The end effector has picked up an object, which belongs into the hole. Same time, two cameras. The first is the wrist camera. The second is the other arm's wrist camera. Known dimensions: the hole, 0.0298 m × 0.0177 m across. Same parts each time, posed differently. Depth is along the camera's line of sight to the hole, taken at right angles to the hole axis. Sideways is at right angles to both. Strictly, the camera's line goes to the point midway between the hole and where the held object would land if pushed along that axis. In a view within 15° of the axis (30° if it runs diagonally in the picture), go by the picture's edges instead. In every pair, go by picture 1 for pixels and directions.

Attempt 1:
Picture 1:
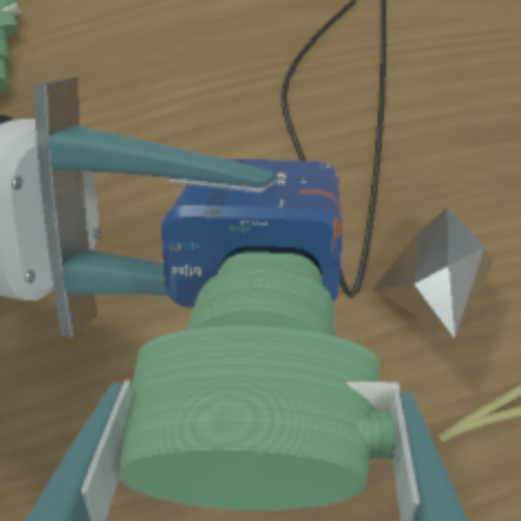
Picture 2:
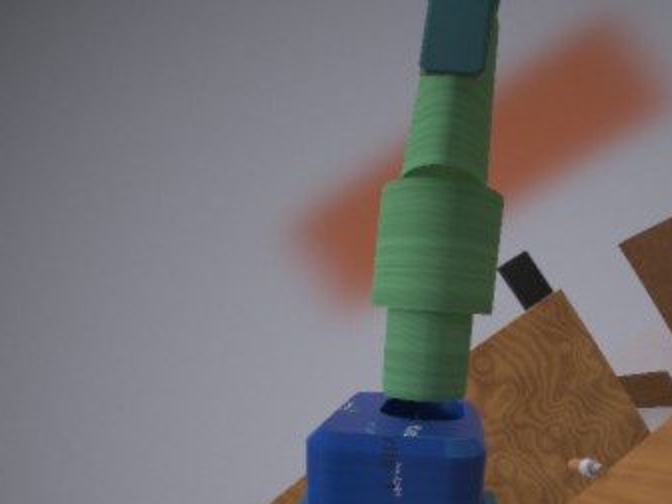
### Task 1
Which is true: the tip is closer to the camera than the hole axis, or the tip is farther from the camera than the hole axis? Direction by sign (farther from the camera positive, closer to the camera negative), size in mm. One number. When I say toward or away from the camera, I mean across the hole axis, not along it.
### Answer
0.0
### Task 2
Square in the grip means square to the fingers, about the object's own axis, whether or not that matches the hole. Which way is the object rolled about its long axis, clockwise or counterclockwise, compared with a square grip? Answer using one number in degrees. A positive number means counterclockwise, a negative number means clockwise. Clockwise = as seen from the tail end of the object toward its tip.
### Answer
0
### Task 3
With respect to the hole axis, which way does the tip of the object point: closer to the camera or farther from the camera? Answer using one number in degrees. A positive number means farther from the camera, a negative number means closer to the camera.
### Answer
0
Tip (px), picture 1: (269, 280)
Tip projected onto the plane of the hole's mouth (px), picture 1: (270, 275)

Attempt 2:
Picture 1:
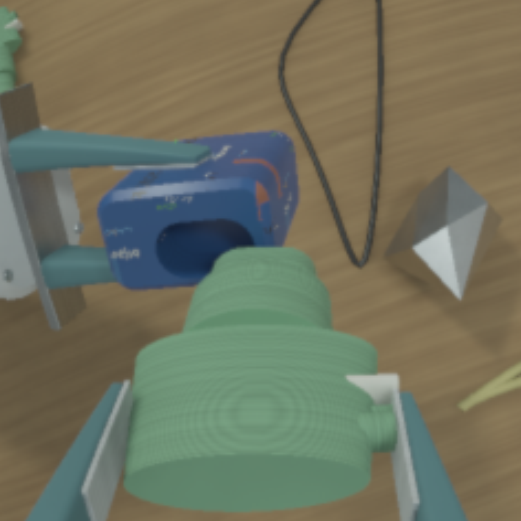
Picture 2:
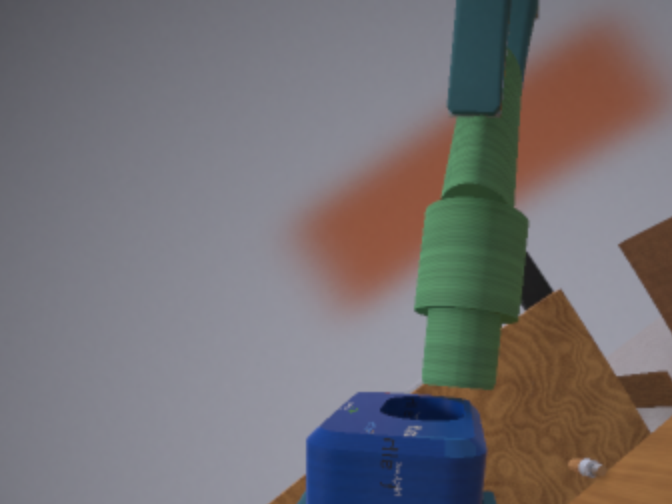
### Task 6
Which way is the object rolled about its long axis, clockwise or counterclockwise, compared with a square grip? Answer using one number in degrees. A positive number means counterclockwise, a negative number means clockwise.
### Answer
+3
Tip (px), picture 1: (264, 274)
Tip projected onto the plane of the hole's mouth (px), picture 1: (266, 269)

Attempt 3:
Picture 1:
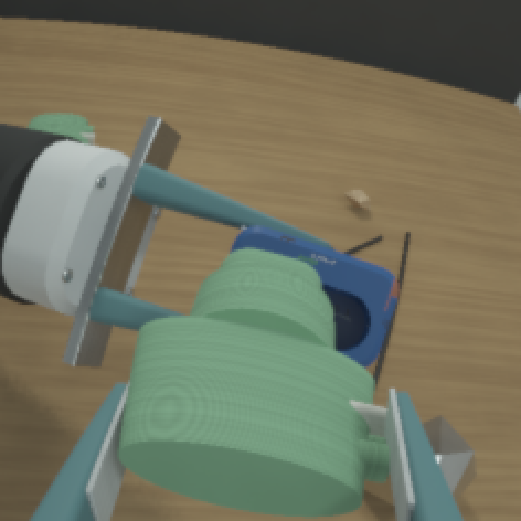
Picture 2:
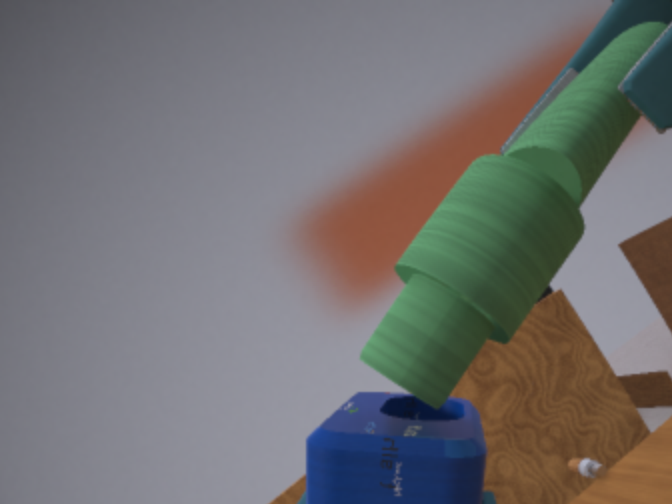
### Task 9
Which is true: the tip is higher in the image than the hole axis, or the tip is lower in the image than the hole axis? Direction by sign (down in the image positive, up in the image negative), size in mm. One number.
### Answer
-9.5
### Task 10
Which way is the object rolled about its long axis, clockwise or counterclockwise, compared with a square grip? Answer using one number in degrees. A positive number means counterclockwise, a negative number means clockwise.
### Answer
-13
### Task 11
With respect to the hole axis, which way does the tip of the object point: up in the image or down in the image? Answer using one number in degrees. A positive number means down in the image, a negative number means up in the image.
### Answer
-30
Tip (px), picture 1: (270, 280)
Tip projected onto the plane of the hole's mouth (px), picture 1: (271, 282)
